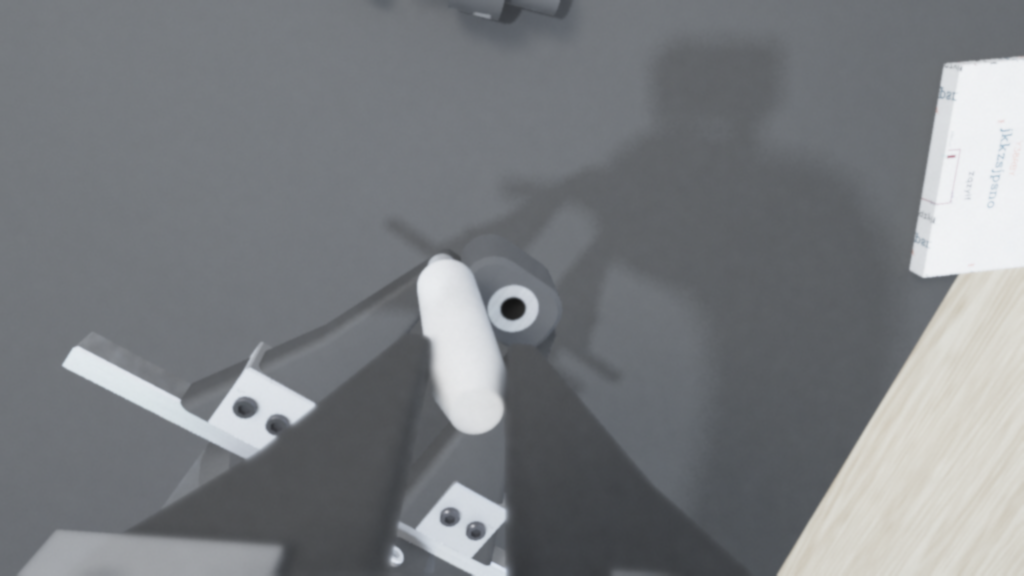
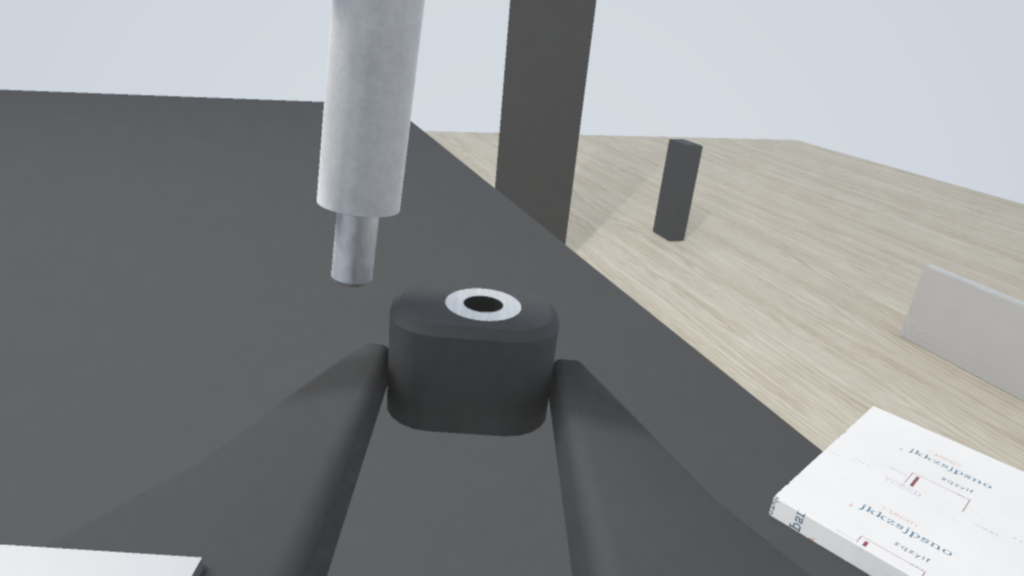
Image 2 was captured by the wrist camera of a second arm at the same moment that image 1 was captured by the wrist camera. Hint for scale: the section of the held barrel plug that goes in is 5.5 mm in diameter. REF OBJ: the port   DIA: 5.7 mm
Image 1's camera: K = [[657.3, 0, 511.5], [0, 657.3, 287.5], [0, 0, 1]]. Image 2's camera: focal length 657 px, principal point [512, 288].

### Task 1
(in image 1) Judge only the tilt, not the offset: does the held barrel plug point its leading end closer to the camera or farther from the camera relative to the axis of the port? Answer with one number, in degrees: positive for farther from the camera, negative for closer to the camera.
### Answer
-1
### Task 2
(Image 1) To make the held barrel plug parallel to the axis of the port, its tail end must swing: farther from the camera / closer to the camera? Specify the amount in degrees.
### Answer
Closer, 1 degree
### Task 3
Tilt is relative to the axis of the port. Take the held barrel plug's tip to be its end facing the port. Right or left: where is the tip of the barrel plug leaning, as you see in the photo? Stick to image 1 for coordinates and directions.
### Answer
left
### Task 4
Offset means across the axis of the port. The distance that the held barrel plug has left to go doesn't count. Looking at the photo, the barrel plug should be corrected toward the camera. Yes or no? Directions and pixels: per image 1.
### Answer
No
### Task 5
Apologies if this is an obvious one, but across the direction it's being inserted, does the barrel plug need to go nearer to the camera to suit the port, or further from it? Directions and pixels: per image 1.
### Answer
further
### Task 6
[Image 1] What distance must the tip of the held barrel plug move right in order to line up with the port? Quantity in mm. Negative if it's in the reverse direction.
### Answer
14
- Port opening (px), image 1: [513, 308]
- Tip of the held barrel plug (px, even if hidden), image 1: [441, 265]
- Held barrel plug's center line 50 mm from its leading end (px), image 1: [474, 401]
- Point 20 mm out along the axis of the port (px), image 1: [523, 353]
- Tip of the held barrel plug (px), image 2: [351, 282]
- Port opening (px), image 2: [483, 304]
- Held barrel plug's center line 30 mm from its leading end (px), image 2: [373, 55]
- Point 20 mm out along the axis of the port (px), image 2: [496, 164]
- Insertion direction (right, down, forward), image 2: [-0.10, 0.92, 0.39]
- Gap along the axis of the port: 2 mm
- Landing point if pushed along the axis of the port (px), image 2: [351, 293]
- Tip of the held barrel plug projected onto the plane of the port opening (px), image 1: [441, 262]
